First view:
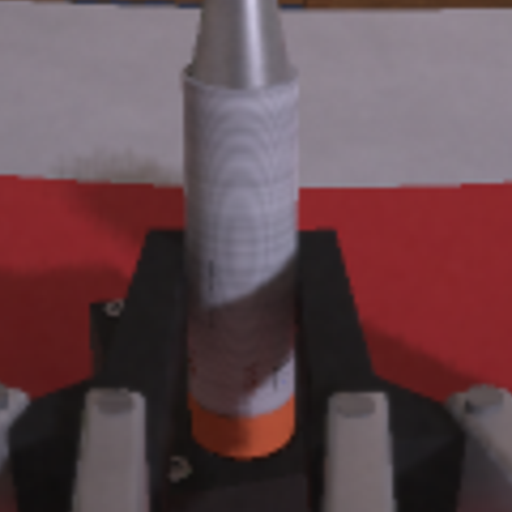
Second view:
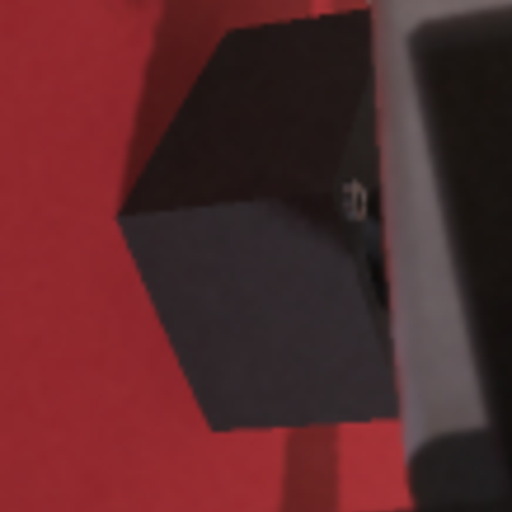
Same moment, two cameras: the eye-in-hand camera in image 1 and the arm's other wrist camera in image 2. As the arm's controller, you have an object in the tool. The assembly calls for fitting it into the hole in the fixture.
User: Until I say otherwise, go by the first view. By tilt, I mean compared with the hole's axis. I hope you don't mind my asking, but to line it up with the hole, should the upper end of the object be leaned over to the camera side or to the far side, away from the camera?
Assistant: Camera side

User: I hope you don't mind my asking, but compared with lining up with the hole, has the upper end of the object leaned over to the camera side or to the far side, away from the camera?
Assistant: Far side

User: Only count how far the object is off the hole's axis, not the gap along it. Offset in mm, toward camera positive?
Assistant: 5 mm

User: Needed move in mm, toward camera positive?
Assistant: -5 mm

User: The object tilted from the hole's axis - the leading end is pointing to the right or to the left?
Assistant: Right
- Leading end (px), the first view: [242, 430]
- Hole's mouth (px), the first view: [244, 425]
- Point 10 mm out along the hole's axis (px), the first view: [246, 386]
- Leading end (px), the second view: [395, 254]
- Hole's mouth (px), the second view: [382, 248]
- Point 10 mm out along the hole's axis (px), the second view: [445, 241]
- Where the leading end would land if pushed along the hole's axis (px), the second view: [375, 256]
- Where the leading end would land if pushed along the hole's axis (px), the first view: [242, 443]
